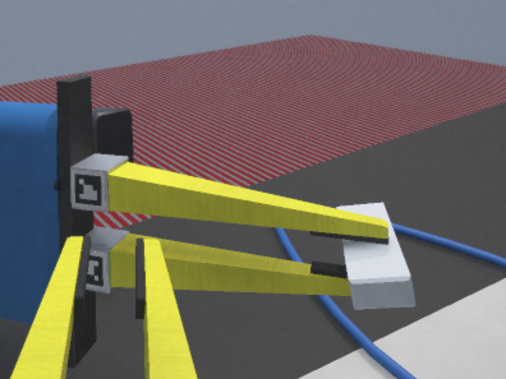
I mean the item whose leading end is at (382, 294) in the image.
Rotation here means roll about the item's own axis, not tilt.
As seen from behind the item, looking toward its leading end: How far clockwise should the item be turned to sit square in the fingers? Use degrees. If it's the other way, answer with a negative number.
-9.5
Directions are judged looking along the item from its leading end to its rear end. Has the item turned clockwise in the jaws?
No
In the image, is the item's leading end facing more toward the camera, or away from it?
Toward
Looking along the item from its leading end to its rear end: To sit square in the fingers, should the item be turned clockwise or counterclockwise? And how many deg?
Clockwise, 9.5°
